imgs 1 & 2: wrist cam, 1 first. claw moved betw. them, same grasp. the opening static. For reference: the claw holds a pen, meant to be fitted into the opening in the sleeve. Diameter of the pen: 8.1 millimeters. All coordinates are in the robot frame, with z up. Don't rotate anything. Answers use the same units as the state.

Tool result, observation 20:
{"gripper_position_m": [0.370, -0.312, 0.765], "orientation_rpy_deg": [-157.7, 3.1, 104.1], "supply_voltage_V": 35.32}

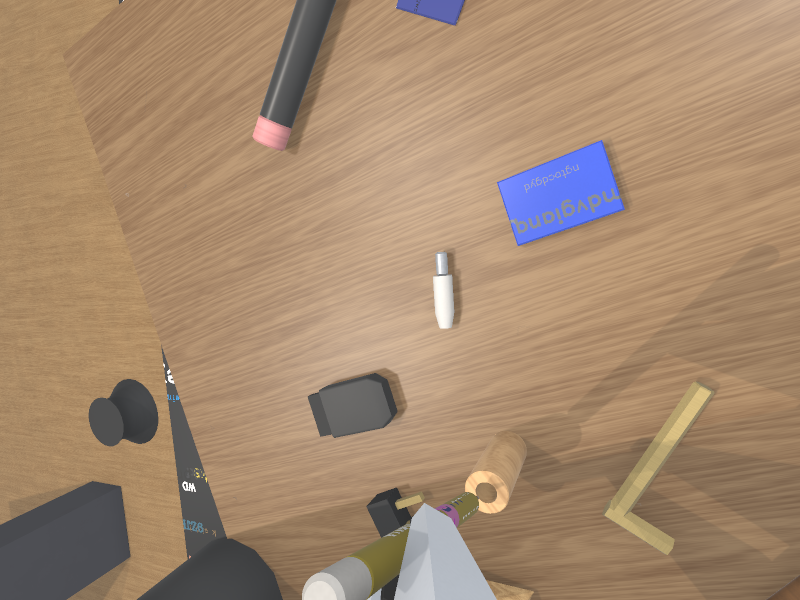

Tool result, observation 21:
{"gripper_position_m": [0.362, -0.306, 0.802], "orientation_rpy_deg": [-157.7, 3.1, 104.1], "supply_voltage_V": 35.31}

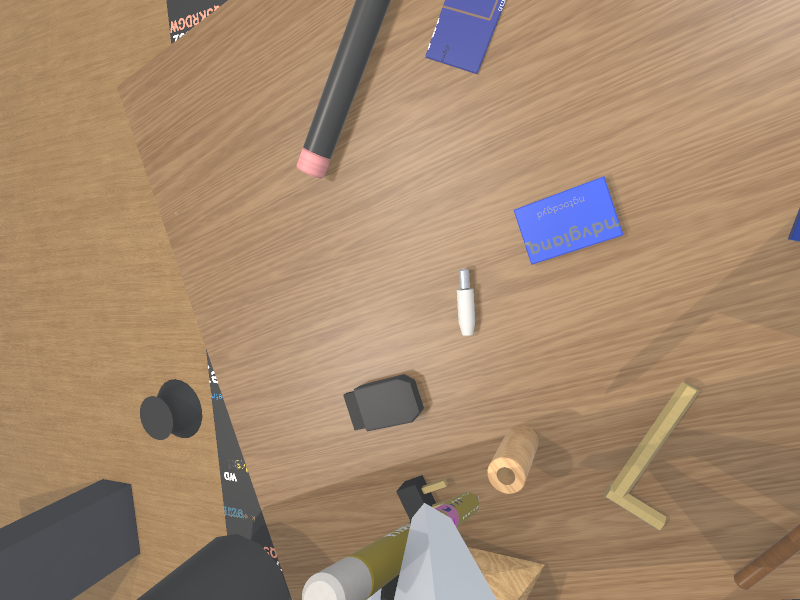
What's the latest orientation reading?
[-157.7, 3.1, 104.1]
